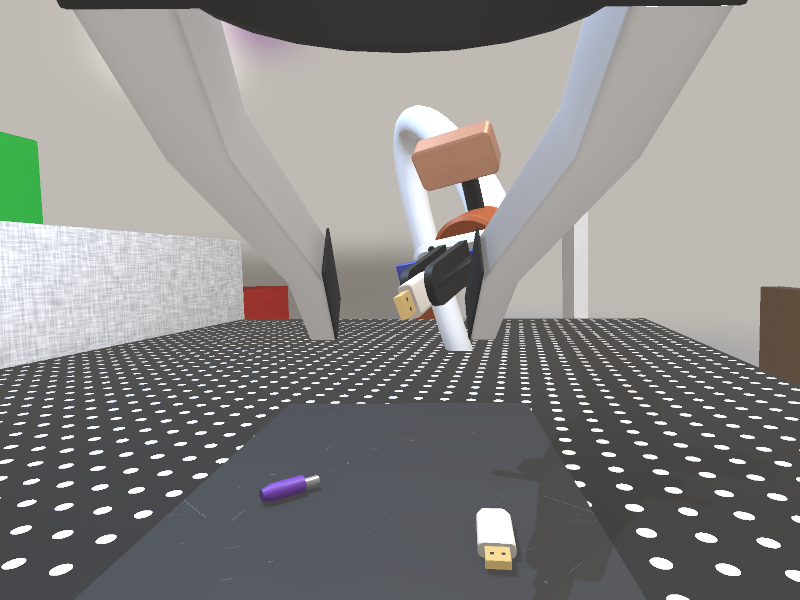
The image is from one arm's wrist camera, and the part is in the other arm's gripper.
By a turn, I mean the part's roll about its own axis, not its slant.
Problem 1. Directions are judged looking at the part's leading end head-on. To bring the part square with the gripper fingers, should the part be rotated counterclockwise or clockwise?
Clockwise

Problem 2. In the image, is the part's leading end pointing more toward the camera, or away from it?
Toward

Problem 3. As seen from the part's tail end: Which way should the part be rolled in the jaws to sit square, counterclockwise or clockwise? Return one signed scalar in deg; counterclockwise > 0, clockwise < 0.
7

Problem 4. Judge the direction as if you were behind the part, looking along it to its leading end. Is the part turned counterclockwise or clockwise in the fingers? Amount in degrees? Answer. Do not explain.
Clockwise, 7°

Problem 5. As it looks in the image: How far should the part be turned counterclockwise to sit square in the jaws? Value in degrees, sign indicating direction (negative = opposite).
-7
